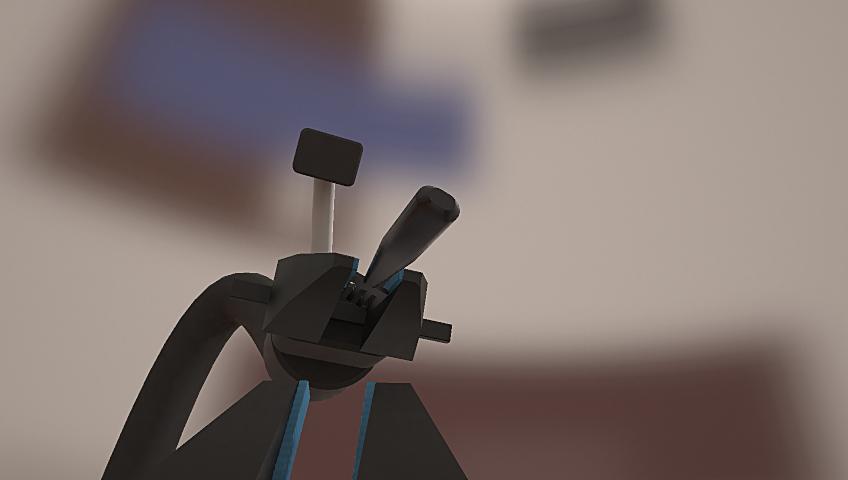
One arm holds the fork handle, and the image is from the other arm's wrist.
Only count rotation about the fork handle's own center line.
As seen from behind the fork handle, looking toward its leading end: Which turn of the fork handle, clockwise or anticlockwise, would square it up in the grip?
clockwise

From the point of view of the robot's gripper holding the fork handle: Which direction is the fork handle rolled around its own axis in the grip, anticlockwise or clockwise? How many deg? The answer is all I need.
anticlockwise, 19.0 degrees

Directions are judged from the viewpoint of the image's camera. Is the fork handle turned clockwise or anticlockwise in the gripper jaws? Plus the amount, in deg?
clockwise, 19.0 degrees
